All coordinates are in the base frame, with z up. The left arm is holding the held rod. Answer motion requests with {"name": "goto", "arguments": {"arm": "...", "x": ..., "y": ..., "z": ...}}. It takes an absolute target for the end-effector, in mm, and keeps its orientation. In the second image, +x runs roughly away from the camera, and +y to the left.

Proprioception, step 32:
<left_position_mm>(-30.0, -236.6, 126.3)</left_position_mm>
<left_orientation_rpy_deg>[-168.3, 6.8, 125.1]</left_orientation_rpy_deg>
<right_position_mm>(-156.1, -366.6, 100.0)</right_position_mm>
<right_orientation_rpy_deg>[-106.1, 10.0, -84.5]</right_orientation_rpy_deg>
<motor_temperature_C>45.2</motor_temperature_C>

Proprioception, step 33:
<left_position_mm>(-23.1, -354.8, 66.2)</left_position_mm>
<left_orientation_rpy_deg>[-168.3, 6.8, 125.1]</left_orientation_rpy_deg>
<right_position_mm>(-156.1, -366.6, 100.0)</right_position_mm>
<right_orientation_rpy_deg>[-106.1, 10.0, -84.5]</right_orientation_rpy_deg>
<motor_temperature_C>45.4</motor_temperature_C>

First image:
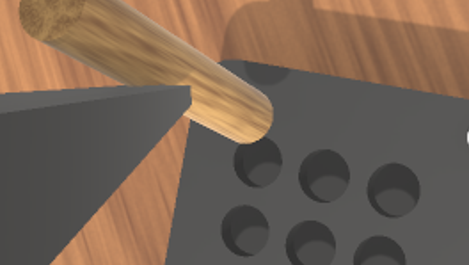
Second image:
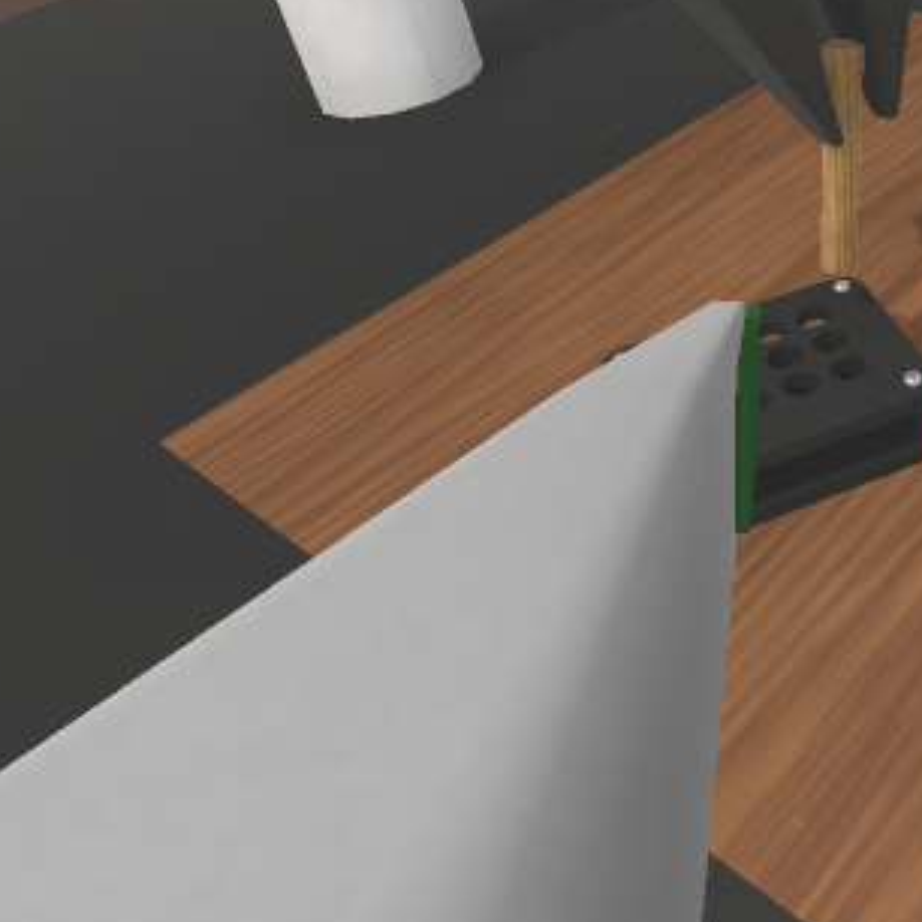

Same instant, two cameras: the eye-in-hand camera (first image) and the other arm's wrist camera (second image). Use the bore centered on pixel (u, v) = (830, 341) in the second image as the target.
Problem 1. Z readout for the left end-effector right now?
66.2 mm
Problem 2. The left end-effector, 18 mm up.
{"name": "goto", "arguments": {"arm": "left", "x": -23.1, "y": -354.8, "z": 84.2}}
